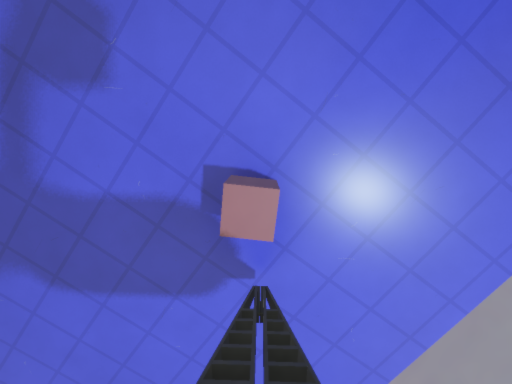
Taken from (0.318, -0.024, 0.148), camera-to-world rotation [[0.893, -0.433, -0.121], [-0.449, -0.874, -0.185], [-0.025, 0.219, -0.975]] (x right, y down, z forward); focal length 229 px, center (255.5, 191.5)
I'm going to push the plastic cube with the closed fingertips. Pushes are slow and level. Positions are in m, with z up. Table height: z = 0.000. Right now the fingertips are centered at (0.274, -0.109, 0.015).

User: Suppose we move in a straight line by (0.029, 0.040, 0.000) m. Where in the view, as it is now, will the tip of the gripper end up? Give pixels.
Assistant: (273, 220)

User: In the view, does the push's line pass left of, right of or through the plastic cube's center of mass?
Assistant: Right of it

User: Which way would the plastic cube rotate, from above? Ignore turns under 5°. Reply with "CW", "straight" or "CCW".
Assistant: CCW

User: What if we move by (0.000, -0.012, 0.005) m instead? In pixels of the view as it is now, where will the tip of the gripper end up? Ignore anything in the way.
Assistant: (268, 309)
